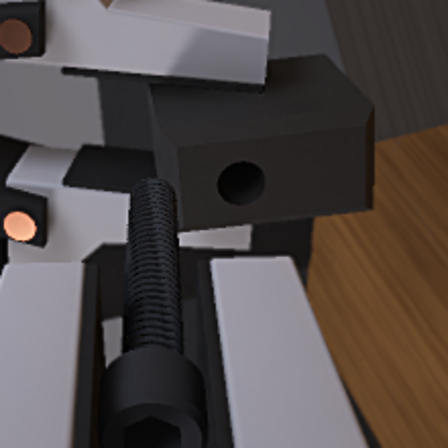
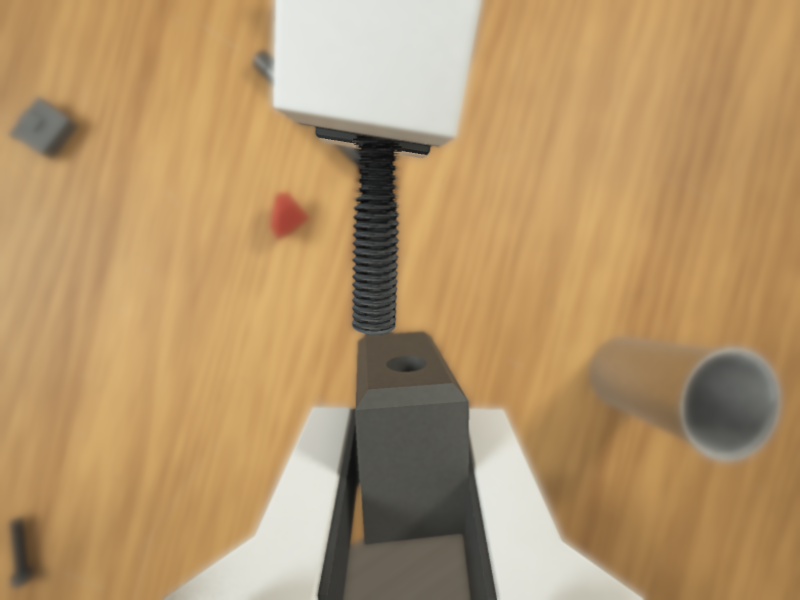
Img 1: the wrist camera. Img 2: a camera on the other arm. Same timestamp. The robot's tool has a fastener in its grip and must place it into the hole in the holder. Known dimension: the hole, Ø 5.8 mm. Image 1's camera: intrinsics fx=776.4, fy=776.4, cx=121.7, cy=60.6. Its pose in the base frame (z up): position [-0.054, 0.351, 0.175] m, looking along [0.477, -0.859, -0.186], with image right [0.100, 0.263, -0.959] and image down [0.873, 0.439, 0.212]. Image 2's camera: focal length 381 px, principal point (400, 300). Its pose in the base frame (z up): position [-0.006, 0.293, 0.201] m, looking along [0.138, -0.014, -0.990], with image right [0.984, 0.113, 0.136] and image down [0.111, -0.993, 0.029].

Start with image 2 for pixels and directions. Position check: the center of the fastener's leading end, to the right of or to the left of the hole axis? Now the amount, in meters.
0.004 m left

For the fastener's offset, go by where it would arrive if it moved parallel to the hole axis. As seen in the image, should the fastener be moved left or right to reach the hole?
Right

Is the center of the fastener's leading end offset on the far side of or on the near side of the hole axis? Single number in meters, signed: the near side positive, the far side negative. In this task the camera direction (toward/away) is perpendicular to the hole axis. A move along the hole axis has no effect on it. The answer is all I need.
+0.011

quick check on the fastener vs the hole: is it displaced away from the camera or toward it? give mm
toward the camera, 11 mm

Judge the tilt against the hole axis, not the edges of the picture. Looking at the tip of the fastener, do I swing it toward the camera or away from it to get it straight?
Toward
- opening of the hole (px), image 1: (241, 183)
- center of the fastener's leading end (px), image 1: (152, 197)
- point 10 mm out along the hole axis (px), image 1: (260, 228)
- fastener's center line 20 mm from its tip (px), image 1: (152, 333)
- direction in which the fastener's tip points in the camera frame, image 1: [0.04, -0.38, 0.92]
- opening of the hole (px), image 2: (406, 363)
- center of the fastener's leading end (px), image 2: (374, 326)
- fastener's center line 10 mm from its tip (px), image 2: (375, 233)
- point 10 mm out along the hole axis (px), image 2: (404, 294)
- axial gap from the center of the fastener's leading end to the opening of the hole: 0.009 m
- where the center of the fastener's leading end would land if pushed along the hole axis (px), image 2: (377, 403)
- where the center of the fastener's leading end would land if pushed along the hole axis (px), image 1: (146, 159)
